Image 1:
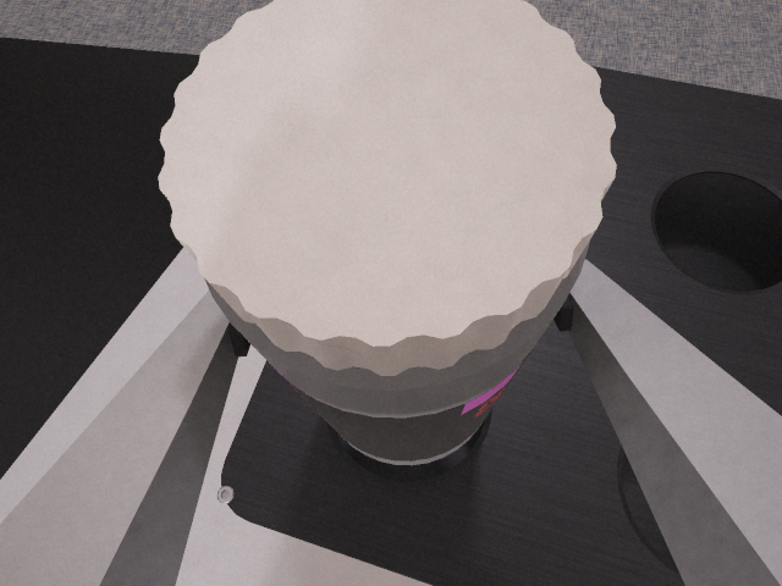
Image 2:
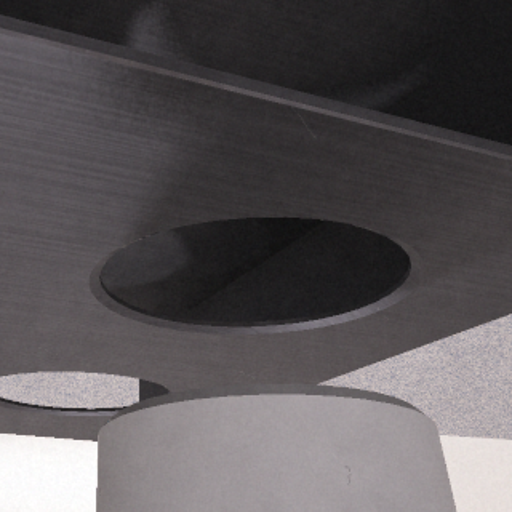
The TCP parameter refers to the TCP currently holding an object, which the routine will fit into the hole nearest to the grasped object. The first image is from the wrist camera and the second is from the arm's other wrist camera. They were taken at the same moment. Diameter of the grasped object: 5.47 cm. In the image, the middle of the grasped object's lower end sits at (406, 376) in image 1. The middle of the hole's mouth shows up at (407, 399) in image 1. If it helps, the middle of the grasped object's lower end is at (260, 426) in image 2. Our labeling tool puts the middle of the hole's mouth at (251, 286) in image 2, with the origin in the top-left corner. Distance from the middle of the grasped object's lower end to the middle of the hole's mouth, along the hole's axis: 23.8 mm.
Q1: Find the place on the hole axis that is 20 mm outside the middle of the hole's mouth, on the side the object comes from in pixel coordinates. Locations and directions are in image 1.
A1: (406, 383)
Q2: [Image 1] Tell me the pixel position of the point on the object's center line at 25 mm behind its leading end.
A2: (404, 355)
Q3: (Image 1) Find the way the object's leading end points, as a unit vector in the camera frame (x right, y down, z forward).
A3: [0.05, 0.38, 0.93]
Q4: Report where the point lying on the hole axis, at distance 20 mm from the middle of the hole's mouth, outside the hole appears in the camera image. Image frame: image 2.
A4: (260, 400)
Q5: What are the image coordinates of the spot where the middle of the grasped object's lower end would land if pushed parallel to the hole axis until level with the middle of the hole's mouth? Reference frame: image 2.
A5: (249, 289)
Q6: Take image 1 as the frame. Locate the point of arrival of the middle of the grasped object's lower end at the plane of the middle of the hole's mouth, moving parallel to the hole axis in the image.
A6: (407, 395)
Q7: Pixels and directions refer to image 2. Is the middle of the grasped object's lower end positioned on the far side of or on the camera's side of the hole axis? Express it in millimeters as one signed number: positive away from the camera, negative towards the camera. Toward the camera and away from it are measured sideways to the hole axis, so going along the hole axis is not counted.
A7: 1.4
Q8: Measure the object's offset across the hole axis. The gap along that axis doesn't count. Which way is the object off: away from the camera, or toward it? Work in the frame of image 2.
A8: away
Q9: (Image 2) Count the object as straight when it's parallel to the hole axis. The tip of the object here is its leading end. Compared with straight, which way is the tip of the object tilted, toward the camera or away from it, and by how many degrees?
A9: Away from the camera, 2.7°
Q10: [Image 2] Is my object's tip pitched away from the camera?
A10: Yes.
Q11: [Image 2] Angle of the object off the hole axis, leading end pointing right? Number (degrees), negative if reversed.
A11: -0.7
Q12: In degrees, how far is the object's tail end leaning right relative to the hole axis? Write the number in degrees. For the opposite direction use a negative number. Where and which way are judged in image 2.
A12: 0.7
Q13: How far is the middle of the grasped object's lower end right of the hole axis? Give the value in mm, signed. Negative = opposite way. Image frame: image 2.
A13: -0.3
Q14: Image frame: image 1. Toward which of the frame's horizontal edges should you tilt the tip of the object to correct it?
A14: Toward the bottom edge
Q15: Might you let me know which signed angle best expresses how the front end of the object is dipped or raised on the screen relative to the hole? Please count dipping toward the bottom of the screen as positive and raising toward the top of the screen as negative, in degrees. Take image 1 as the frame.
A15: -2.8°
